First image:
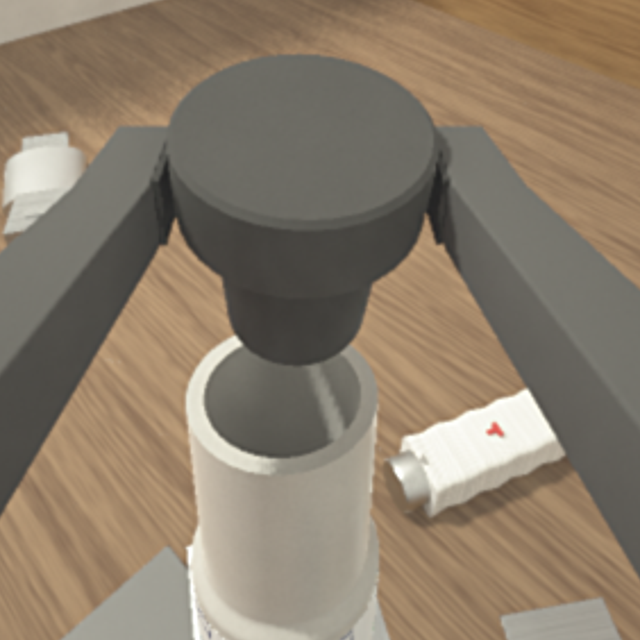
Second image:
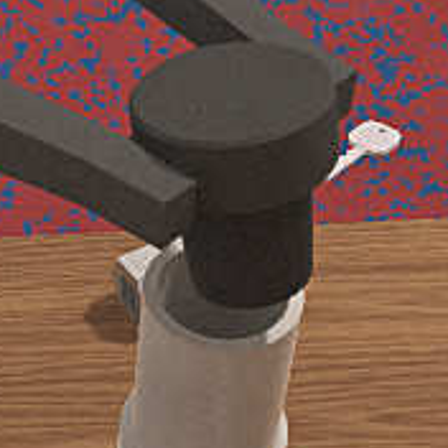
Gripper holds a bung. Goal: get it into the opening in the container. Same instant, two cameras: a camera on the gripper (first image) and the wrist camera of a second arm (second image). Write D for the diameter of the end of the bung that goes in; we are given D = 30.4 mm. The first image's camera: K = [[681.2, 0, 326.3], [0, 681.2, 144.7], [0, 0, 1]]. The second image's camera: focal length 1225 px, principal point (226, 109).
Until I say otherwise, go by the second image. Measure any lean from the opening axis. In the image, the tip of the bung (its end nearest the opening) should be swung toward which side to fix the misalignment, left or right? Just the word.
left

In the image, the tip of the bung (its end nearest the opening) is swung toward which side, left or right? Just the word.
right

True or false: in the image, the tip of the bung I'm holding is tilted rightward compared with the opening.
True

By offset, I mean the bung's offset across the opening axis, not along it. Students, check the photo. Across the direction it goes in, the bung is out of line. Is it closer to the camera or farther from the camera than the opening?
Closer

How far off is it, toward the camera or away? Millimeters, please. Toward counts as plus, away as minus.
+7 mm

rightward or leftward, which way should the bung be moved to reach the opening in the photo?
leftward

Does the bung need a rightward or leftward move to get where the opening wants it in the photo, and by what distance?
Leftward, 6 mm

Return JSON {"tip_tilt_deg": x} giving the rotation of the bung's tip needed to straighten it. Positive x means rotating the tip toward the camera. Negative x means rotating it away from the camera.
{"tip_tilt_deg": -6}

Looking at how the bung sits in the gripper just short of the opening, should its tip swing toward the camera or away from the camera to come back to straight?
Its tip should swing 6° away from the camera.
